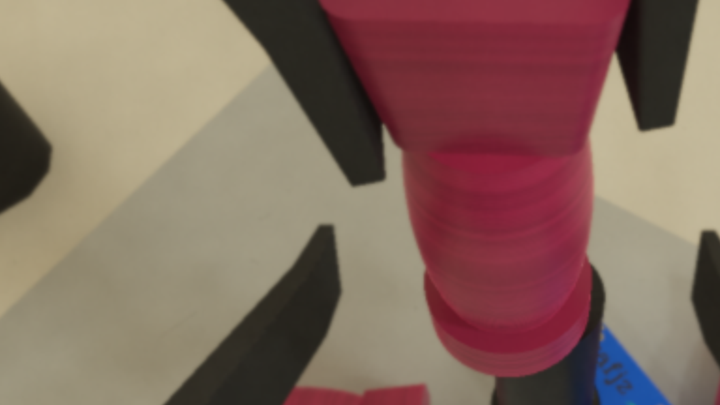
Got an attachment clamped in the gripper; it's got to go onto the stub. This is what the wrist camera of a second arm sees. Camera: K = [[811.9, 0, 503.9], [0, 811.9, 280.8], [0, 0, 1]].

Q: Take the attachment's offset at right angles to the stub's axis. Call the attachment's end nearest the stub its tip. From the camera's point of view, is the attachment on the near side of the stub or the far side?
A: The near side.

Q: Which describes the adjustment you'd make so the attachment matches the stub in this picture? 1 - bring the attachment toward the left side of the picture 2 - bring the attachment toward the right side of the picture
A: 2

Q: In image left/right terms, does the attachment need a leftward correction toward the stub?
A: No
